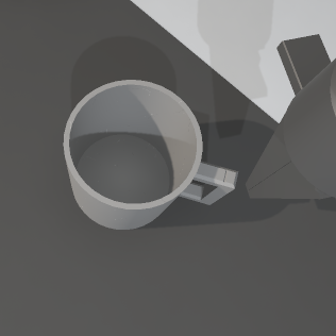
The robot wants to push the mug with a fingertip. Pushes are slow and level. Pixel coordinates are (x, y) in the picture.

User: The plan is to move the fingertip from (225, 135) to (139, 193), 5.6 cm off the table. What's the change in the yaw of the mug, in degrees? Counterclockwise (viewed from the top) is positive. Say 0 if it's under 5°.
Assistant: -22
